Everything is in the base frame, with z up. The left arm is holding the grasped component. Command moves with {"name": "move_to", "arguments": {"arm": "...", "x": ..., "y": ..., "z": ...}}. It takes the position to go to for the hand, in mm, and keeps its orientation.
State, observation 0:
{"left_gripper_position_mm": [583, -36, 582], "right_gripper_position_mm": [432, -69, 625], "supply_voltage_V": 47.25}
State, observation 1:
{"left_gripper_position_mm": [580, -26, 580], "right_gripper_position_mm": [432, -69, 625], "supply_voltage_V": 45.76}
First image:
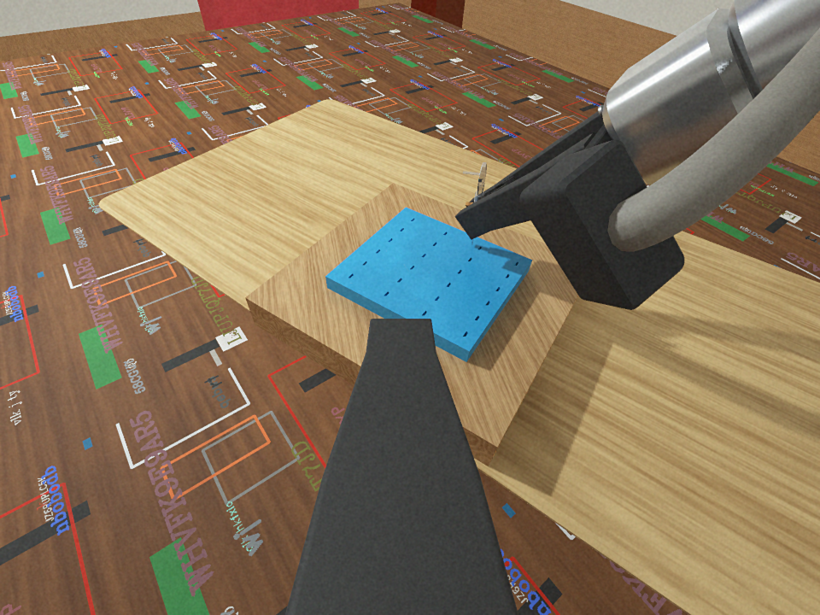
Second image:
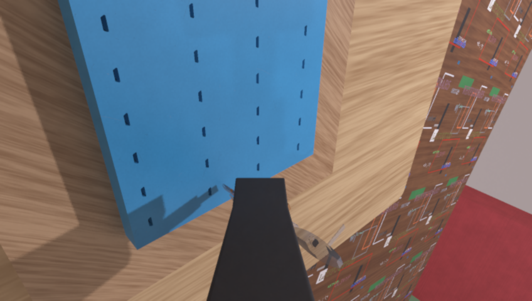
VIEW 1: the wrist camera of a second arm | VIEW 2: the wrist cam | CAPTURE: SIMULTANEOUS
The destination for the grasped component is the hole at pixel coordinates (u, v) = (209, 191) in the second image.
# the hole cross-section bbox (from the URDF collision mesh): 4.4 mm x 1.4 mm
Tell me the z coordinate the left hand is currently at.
580
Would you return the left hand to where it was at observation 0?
{"name": "move_to", "arguments": {"arm": "left", "x": 583, "y": -36, "z": 582}}
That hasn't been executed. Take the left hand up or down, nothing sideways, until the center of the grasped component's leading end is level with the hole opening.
{"name": "move_to", "arguments": {"arm": "left", "x": 580, "y": -26, "z": 578}}
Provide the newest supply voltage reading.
45.76 V
